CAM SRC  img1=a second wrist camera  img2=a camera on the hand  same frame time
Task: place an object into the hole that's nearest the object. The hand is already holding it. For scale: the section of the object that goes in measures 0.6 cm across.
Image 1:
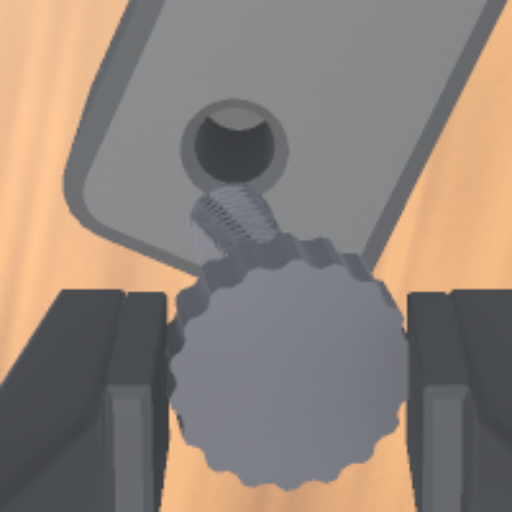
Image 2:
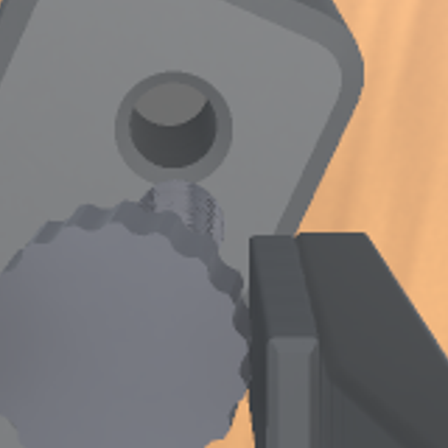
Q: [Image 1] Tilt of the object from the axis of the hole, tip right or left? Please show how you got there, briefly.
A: Tip at [229, 221]
20 mm back along its center line: [281, 348]
If it were straight, that would be at [220, 352]
The difference has a component of 61.4 px right
At about 16.94 px/mm, that's 61.4 / 16.94 = 3.6 mm
Its rear end leans asin(3.6 / 20) = 10° that way, so its tip points left
So: Left

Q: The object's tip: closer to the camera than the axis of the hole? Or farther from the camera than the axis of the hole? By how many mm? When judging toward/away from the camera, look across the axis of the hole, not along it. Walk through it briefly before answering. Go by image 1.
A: Image 1: tip at [229, 221], hole at [234, 150]
Image 2: tip at [179, 223], hole at [173, 129]
Let g be the gap along the axis, d the offset away from image 1's camera, and s the offset to the right in image 1
s ≈ 0.0 mm
In image 1 it looks 4.9 mm out along the axis: 0.35 g + 0.94 d = 4.9
In image 2 it looks 5.9 mm out along the axis: 0.25 g - 0.95 d - 0.18 s = 5.9
Solving: g = 18.0 mm, d = -1.5 mm
So: Closer, 1.5 mm

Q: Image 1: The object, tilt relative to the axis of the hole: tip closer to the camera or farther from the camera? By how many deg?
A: Farther, 1°
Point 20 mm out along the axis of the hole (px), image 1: [227, 252]
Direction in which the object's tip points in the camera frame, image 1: [-0.15, -0.24, 0.96]
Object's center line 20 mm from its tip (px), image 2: [123, 331]
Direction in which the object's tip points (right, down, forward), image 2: [0.21, -0.12, 0.97]
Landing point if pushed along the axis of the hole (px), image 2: [171, 149]
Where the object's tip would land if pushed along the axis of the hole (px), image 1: [236, 132]
